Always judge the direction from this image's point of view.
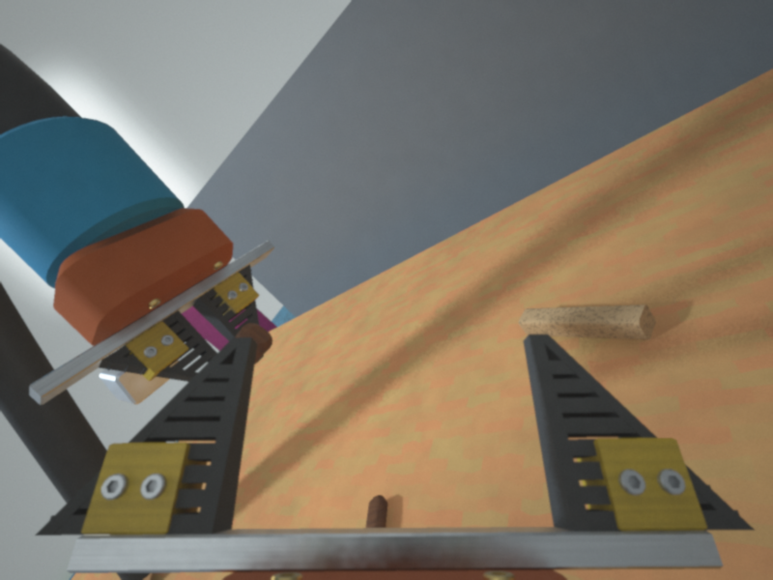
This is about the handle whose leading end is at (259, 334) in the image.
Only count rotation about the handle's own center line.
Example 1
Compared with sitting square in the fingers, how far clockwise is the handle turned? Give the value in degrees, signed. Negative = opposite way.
-9
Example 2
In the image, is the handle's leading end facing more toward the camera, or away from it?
toward
